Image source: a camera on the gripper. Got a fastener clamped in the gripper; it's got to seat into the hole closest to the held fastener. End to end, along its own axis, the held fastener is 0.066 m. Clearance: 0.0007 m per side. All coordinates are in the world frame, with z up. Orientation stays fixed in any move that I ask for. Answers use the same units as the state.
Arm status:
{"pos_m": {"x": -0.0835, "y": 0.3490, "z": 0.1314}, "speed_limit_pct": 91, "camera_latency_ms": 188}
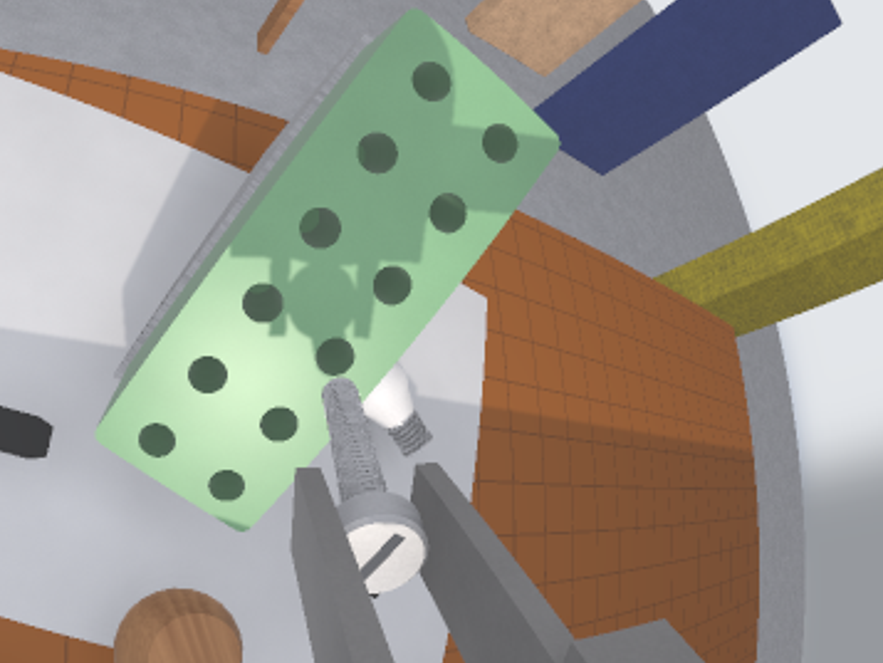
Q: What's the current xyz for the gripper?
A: {"x": -0.0835, "y": 0.3490, "z": 0.1314}
